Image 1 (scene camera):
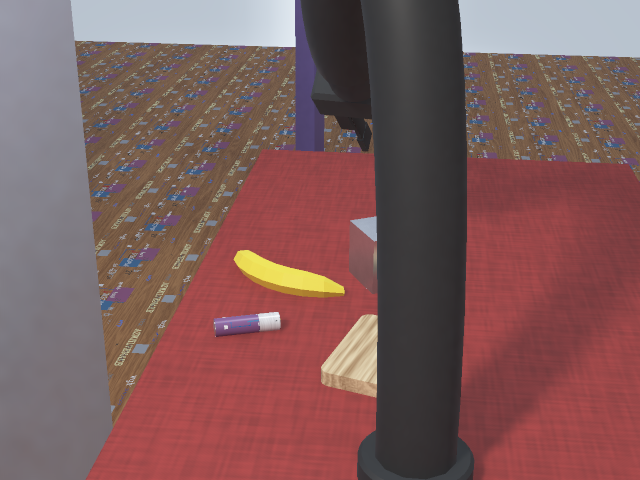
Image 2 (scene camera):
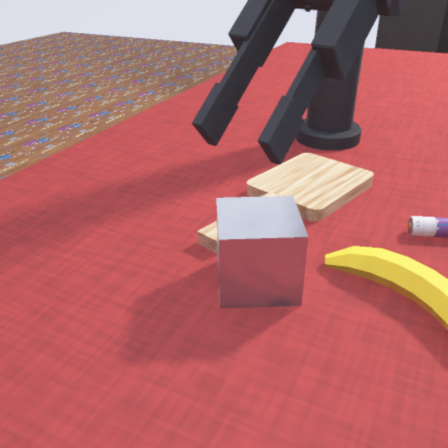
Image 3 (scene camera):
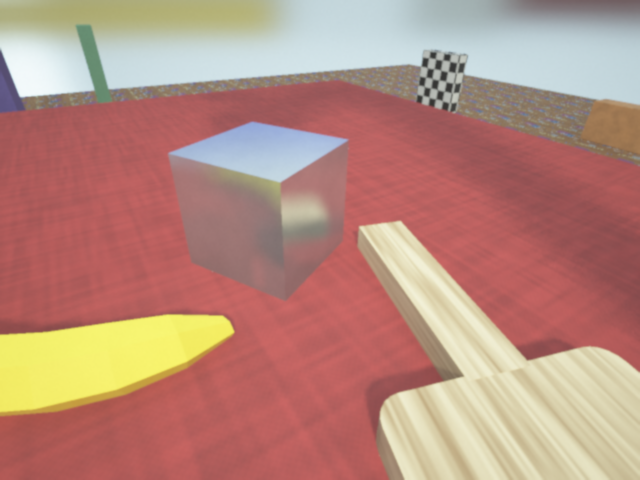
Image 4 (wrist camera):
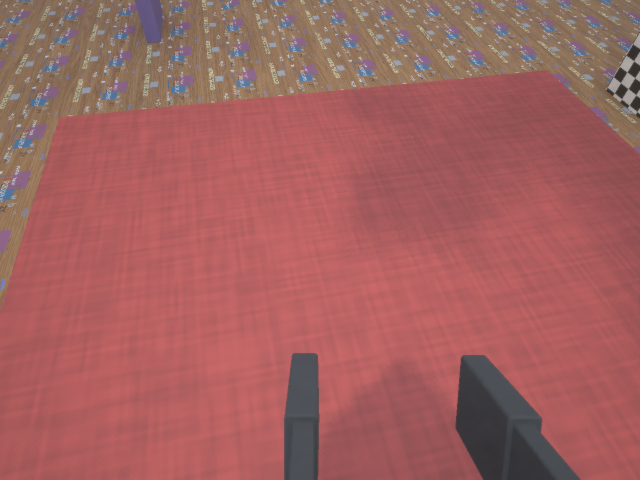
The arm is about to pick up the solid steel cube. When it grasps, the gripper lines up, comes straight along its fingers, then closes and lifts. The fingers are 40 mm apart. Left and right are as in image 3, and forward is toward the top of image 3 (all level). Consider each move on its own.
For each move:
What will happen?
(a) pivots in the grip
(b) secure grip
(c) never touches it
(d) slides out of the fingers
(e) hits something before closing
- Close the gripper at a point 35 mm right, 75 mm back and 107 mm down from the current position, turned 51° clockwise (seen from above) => e
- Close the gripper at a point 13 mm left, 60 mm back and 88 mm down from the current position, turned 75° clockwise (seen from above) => d
